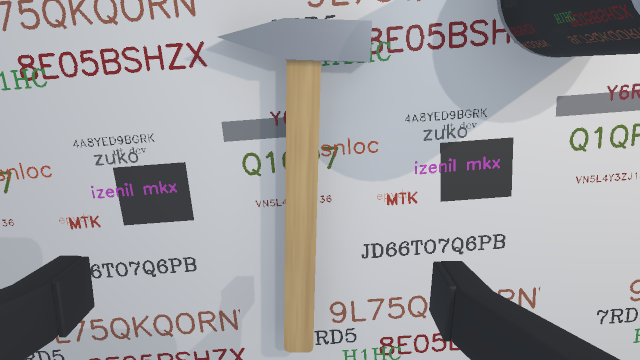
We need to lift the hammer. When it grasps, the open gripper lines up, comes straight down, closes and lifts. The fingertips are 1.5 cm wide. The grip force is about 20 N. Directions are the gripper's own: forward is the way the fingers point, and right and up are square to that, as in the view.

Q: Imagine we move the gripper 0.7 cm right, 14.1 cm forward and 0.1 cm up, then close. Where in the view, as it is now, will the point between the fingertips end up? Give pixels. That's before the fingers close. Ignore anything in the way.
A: (302, 167)

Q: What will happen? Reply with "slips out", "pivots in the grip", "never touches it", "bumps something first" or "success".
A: never touches it
